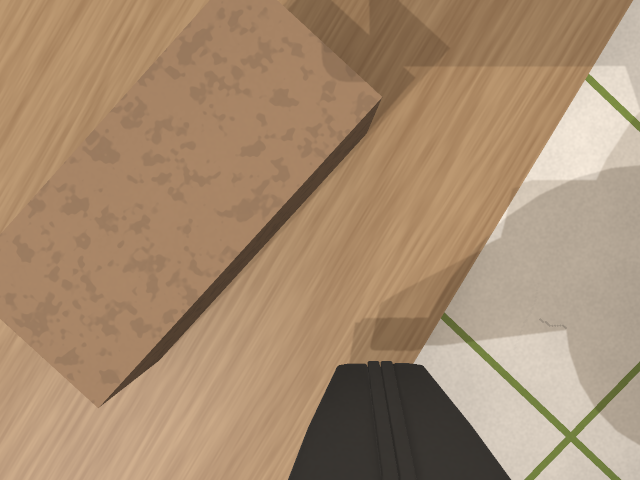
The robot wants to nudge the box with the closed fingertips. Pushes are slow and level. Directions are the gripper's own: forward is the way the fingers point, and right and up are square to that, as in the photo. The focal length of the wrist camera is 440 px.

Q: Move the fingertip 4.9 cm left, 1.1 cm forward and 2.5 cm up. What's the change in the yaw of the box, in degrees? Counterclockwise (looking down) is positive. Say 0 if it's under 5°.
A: -40

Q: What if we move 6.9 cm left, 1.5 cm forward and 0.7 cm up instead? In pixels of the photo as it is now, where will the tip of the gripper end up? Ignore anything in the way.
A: (52, 303)

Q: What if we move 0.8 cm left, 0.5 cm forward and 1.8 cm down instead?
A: (333, 425)

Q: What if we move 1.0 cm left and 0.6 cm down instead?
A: (323, 403)

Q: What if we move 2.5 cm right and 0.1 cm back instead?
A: (512, 382)

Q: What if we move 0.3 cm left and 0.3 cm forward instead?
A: (363, 366)
